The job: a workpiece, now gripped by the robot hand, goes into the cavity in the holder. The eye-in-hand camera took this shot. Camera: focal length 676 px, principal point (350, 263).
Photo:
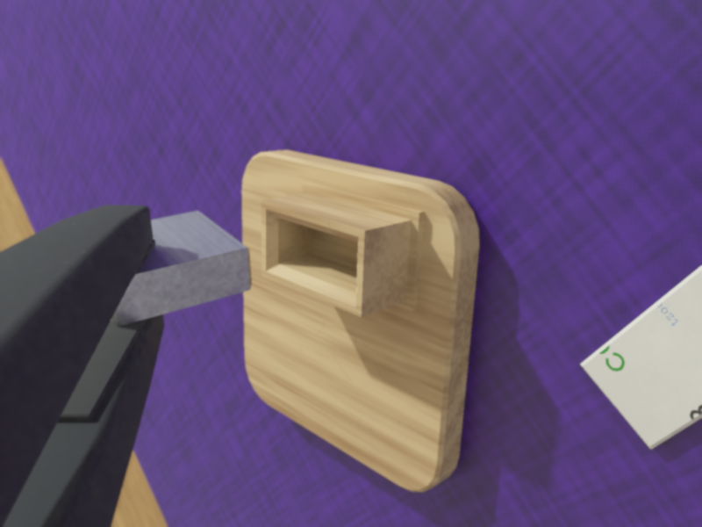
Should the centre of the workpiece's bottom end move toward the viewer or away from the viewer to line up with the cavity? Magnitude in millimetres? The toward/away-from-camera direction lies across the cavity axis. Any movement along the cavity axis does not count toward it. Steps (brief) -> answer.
Leading end at (226, 247), cavity at (308, 255)
Gap along the axis ≈ 20.4 mm
Pushed straight in, it lands at (304, 230)
Its miss has a component of 2.2 px toward the viewer
Scale that way ≈ 2.9 px/mm
Offset = 2.2 / 2.9 = 0.8 mm
=> away, 0.8 mm

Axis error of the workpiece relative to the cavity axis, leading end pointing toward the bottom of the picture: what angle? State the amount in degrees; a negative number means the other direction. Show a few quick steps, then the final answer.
Leading end at (226, 247)
10 mm back along its center line: (177, 258)
If it were straight, that would be at (181, 256)
The difference has a component of 0.9 px toward the bottom of the picture
At about 5.32 px/mm, that's 0.9 / 5.32 = 0.2 mm
Its rear end leans asin(0.2 / 10) = 1° that way, so its leading end points toward the top of the picture
=> -1

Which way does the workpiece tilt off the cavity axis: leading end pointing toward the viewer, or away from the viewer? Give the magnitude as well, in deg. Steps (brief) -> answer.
Leading end at (226, 247)
10 mm back along its center line: (177, 258)
If it were straight, that would be at (181, 256)
The difference has a component of 5.6 px away from the viewer
At about 2.62 px/mm, that's 5.6 / 2.62 = 2.1 mm
Its rear end leans asin(2.1 / 10) = 12° that way, so its leading end points toward the viewer
=> toward, 12°

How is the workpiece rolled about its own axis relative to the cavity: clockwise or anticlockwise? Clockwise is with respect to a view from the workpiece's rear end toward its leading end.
clockwise

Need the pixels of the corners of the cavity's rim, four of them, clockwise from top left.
(271, 218), (351, 244), (349, 296), (271, 265)

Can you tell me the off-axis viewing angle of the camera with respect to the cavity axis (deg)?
51°

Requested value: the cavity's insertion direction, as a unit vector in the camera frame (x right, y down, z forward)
[0.71, -0.19, 0.67]

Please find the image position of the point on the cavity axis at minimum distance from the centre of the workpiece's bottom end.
(230, 274)
